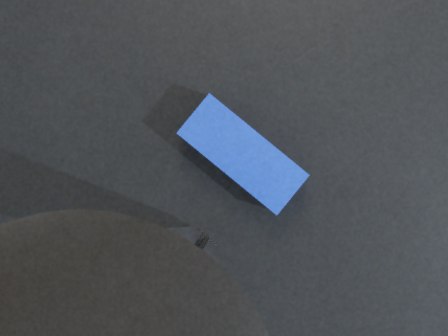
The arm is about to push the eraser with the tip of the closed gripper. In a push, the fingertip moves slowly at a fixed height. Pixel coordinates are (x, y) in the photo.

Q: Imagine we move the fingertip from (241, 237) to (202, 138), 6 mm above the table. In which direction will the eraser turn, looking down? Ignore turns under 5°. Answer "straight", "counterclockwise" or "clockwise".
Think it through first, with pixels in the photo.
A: In the photo, it goes mostly up.
The center of mass is at (243, 154).
The push's line passes left of the center of mass.
Pushing up, left of the center of mass, turns it clockwise.
Answer: clockwise
